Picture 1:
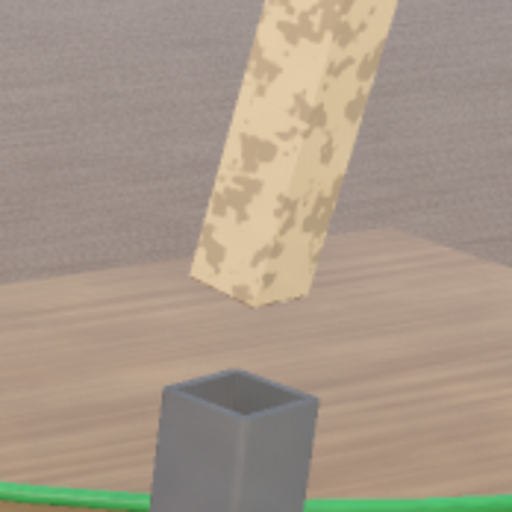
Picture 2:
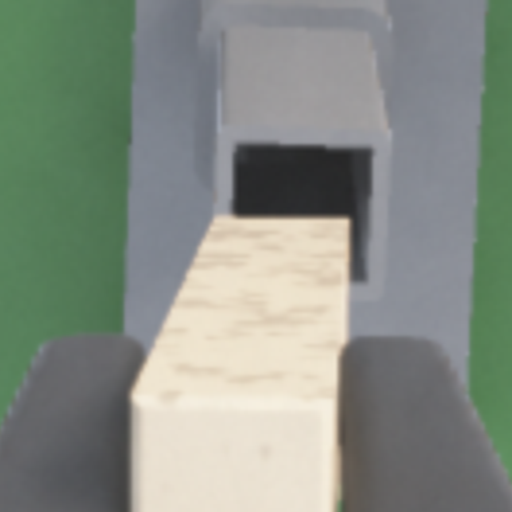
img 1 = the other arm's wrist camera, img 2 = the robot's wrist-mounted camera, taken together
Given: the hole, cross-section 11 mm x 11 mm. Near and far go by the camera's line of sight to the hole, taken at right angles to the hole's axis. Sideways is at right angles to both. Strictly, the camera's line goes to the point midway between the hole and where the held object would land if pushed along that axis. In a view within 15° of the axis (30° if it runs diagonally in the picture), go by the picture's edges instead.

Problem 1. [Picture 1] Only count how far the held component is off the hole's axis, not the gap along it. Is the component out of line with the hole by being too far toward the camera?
No

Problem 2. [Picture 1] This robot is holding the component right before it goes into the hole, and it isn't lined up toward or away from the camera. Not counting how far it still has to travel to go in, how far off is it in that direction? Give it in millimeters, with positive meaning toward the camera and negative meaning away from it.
-3 mm

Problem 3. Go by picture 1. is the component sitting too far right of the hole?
no

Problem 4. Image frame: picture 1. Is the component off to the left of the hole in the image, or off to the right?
It's off to the left.

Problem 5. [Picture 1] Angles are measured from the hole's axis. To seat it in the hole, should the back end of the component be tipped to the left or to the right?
left

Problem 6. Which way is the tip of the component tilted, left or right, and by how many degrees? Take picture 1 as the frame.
Left, 8 degrees

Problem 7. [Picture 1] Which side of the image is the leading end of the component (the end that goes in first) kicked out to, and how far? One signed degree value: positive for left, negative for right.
8°

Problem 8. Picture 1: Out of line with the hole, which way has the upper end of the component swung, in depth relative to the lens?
Toward the lens
